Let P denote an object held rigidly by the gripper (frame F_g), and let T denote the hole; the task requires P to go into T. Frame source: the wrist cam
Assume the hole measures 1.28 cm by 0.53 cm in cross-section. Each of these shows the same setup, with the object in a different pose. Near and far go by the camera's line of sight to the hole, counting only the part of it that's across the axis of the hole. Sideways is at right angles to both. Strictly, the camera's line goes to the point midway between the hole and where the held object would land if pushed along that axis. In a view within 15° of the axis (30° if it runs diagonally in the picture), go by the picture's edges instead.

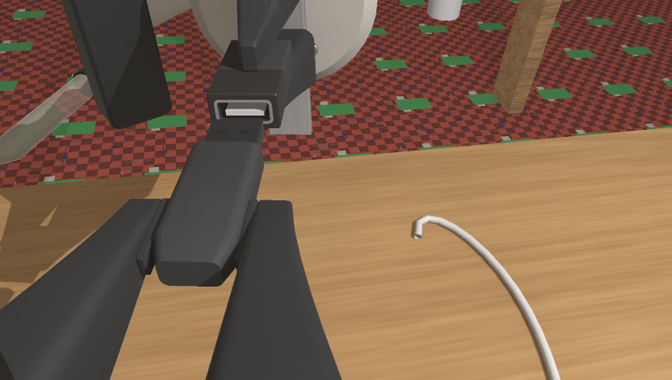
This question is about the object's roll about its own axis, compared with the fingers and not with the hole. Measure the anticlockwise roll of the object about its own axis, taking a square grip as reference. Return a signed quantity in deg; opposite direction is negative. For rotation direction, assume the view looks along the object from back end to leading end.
0.0
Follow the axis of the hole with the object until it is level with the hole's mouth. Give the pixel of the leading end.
(243, 111)

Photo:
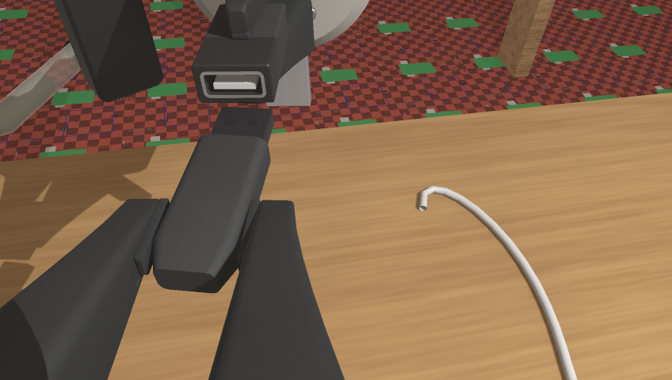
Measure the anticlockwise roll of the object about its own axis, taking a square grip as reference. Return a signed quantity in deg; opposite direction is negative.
+0.1
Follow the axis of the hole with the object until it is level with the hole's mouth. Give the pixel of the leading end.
(248, 113)

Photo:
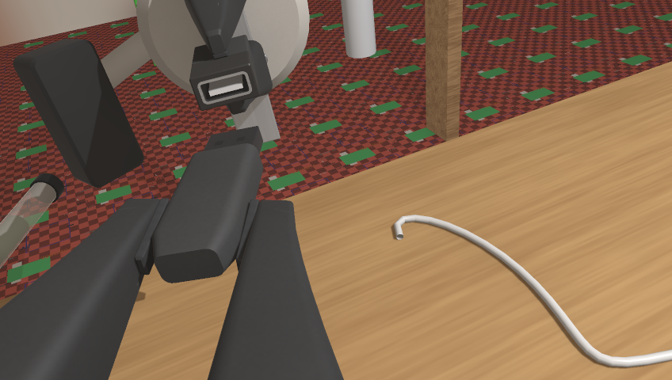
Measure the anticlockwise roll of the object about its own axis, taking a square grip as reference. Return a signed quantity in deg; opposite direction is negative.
+11.3
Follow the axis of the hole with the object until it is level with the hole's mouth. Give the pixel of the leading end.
(235, 97)

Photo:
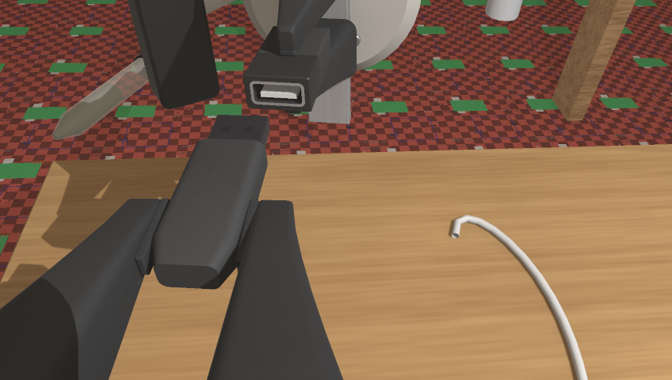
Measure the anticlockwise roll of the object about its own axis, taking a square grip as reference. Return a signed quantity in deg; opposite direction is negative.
+0.2
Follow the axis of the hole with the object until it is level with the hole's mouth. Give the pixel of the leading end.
(261, 90)

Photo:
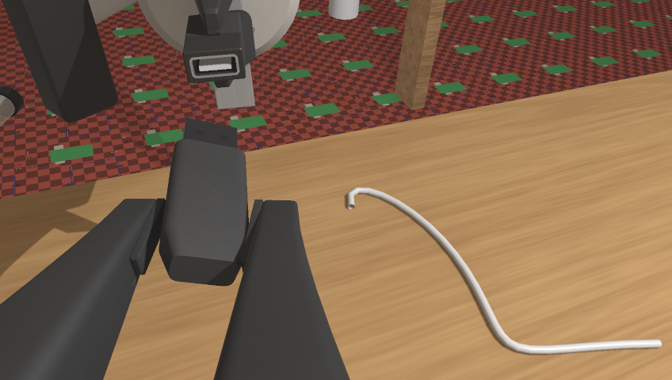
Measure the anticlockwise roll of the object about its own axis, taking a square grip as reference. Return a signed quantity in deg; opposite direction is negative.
-20.2
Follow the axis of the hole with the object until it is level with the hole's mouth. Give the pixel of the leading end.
(213, 58)

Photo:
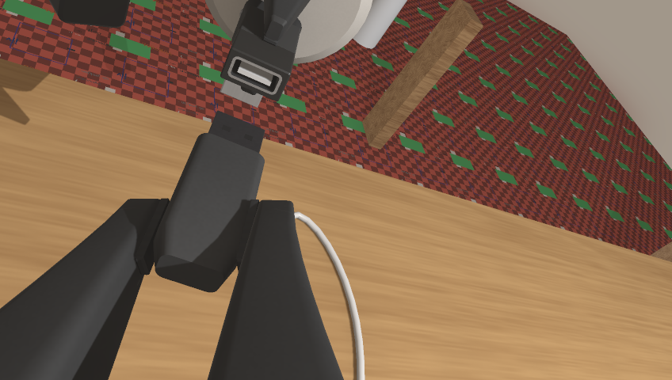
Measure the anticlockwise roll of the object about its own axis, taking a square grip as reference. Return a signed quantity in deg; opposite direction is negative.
-27.0
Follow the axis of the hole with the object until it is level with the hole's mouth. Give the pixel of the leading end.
(255, 75)
